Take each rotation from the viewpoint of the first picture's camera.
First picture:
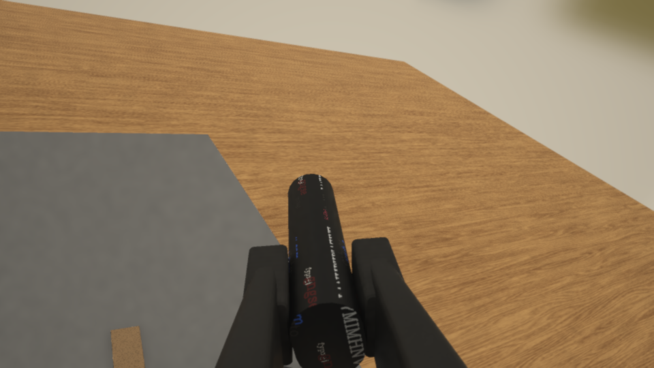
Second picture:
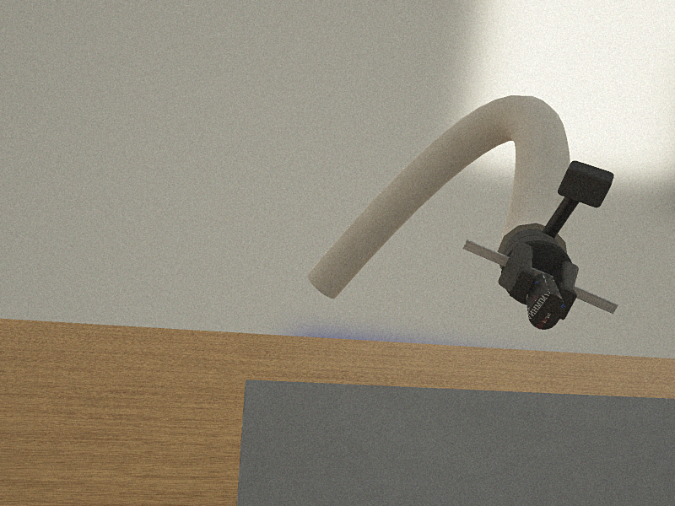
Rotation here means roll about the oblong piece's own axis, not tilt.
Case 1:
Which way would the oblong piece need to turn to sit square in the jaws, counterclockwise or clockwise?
clockwise
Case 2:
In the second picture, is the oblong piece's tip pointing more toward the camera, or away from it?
toward
